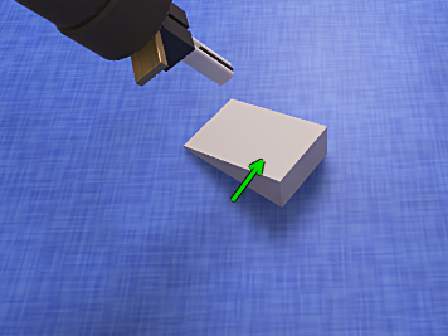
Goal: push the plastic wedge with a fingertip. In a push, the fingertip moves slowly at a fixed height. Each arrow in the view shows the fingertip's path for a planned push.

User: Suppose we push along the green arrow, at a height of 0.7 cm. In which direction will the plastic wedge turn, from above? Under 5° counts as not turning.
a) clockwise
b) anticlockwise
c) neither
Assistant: c
